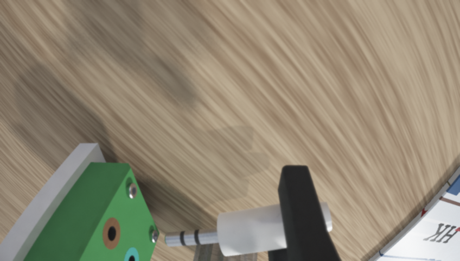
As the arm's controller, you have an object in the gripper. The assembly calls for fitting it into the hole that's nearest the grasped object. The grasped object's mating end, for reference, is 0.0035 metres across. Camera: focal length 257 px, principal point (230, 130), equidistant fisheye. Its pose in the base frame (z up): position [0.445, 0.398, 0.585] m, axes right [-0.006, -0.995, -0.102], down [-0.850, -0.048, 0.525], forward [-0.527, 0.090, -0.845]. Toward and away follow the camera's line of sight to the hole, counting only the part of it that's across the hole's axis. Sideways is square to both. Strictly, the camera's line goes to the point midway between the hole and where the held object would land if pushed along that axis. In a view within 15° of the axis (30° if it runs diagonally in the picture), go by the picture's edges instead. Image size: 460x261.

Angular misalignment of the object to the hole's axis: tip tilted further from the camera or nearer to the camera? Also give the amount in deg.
further, 6°
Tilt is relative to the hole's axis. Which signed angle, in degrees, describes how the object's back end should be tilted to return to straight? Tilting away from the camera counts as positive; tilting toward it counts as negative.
+6°
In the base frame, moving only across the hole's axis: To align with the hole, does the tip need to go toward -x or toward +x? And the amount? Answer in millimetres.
+x, 1.5 mm
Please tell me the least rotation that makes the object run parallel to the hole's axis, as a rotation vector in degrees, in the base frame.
[-4, 0, -9]
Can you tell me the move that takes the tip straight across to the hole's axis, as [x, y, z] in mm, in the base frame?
[1.5, 0.1, 1.3]
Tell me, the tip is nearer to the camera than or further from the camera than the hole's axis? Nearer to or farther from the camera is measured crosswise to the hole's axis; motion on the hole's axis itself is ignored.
further
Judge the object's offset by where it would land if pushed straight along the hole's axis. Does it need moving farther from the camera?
No.
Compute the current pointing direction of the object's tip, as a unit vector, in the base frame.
[-0.25, 0.96, 0.07]
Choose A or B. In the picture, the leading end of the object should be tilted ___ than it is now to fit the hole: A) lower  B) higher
B
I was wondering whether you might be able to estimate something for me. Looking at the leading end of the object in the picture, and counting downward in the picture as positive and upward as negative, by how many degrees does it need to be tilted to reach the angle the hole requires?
-8°
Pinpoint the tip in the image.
(166, 239)
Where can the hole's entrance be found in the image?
(111, 233)
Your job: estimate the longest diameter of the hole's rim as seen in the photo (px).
15 px
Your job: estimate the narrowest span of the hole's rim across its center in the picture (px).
8 px
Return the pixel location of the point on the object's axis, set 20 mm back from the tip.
(250, 230)
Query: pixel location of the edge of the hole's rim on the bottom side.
(111, 241)
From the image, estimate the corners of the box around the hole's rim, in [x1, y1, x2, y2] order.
[107, 226, 115, 241]
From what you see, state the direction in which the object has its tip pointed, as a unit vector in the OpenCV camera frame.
[-0.97, 0.21, 0.16]
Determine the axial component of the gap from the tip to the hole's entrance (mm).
14.4 mm
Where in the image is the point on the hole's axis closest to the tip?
(163, 240)
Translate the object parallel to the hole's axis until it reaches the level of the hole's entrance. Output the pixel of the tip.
(116, 233)
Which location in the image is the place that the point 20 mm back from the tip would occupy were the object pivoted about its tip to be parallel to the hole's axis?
(251, 244)
